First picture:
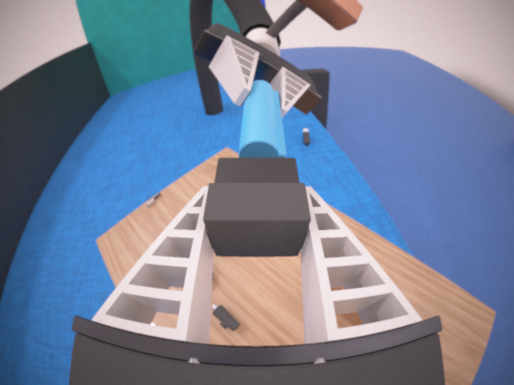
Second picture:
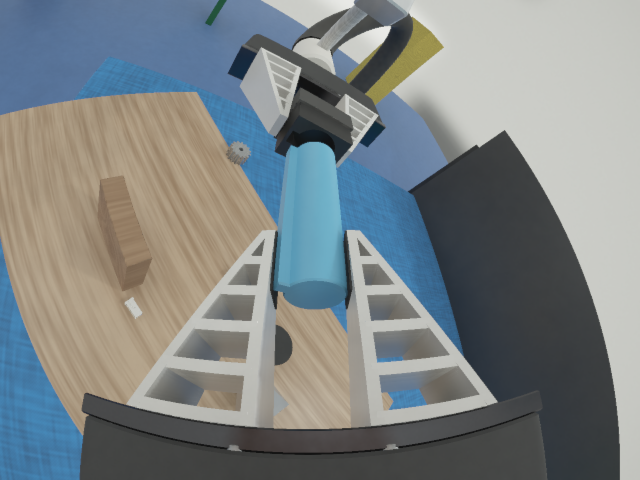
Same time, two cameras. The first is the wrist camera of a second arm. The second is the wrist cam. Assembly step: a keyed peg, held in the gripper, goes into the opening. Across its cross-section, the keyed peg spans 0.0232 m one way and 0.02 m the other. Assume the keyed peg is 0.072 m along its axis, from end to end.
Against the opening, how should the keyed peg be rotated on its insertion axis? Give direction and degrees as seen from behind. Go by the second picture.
Clockwise 5.6°

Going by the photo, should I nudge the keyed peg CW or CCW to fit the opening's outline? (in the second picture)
Nudge it 5.6° CW.

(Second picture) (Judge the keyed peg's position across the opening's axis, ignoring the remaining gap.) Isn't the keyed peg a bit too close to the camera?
Yes

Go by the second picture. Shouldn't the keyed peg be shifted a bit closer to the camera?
No

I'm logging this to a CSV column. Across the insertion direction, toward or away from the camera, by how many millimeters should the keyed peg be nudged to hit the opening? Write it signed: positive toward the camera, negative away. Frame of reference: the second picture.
-2
